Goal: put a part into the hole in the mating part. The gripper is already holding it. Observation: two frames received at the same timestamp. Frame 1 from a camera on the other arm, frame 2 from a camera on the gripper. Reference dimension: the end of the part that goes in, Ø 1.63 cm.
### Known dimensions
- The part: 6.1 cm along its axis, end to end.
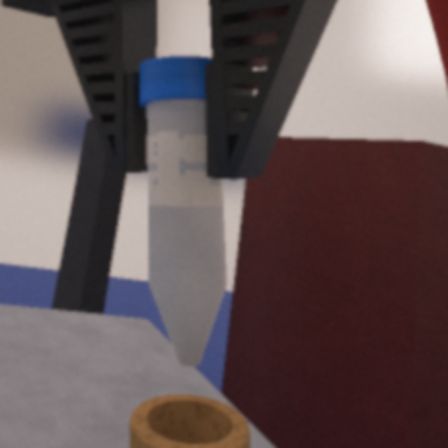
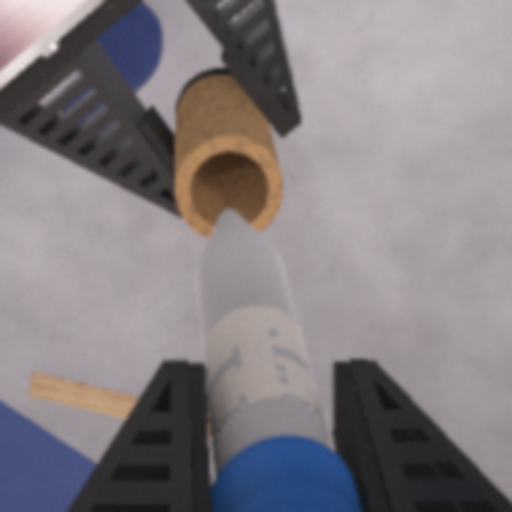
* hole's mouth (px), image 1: (189, 420)
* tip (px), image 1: (189, 363)
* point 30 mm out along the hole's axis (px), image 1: (188, 258)
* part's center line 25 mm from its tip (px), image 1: (186, 230)
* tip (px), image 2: (229, 218)
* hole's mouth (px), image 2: (229, 190)
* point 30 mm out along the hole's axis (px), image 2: (242, 299)
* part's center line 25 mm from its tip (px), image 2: (248, 326)
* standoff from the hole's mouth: 10.7 mm
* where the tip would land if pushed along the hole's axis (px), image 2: (225, 185)
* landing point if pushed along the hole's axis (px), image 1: (189, 424)
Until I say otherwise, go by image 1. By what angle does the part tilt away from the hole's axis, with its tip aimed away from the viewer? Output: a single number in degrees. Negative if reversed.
-4
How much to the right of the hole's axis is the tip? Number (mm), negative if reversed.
0.1
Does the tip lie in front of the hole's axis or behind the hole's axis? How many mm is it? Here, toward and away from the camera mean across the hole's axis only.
1.4 mm in front
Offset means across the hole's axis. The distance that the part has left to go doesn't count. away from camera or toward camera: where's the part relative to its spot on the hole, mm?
toward camera, 1.4 mm
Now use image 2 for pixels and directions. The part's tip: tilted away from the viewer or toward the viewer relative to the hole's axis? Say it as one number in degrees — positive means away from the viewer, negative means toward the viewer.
-3
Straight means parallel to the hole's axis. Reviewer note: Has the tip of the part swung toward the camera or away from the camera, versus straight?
The tip has swung 3° toward the camera.
